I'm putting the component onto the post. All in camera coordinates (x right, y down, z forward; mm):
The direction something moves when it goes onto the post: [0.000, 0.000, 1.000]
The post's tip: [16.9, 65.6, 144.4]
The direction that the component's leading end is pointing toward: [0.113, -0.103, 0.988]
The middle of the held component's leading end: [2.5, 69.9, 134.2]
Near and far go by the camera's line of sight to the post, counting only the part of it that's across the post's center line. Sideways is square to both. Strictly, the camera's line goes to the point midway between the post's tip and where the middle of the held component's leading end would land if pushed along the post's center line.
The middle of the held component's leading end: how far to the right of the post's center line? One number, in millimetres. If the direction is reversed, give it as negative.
-14.9
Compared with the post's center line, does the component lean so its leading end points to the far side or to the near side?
near side
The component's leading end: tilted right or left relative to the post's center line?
right
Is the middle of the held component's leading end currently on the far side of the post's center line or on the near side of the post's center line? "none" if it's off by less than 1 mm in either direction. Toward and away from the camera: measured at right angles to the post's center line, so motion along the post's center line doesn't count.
far side
